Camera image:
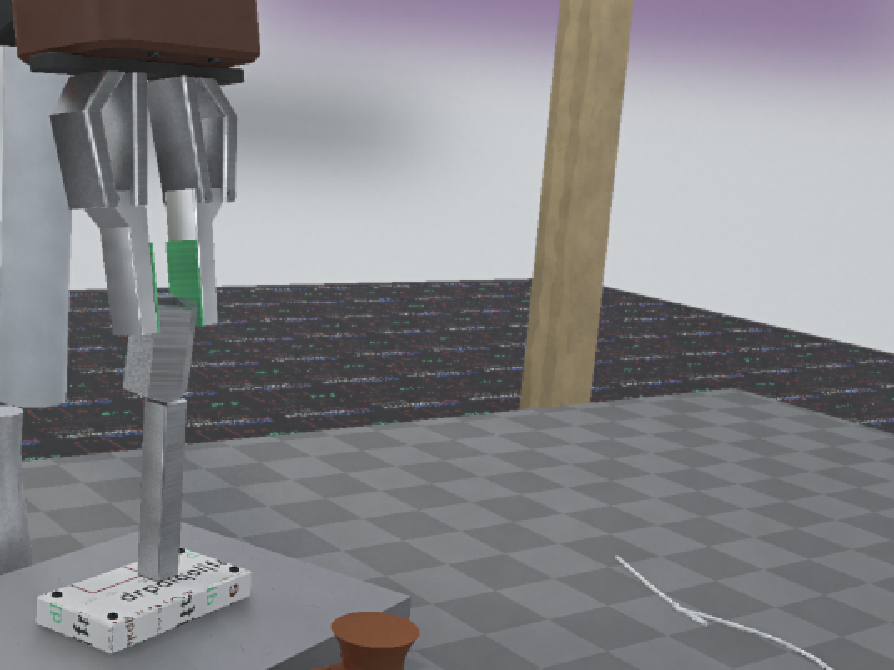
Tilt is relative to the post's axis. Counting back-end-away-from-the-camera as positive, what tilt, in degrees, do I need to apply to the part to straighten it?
4 degrees

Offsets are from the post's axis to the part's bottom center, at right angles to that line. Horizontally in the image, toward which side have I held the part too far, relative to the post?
The left.

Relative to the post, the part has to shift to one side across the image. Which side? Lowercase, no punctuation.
right

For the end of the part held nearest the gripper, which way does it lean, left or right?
right

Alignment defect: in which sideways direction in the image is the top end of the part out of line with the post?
Right
